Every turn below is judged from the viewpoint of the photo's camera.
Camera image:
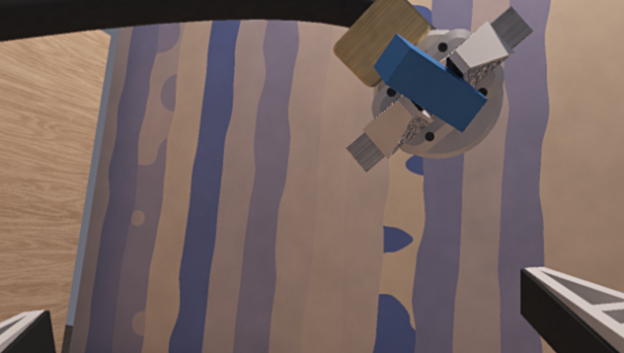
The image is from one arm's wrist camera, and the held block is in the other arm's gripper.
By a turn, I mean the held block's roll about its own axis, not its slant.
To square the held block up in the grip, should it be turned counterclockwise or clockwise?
clockwise
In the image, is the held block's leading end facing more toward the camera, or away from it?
toward
